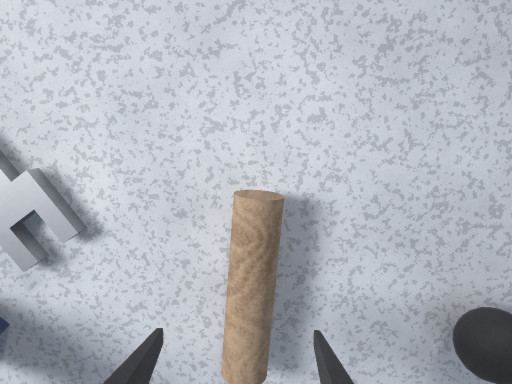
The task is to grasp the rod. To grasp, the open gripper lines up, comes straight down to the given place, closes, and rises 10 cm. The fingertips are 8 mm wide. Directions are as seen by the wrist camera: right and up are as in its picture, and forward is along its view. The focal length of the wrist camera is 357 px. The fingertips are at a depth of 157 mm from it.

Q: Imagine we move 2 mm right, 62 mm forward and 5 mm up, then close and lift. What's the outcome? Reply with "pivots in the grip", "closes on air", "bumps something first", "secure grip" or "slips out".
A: secure grip

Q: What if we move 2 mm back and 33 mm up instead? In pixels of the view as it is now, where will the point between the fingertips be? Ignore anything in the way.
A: [238, 261]
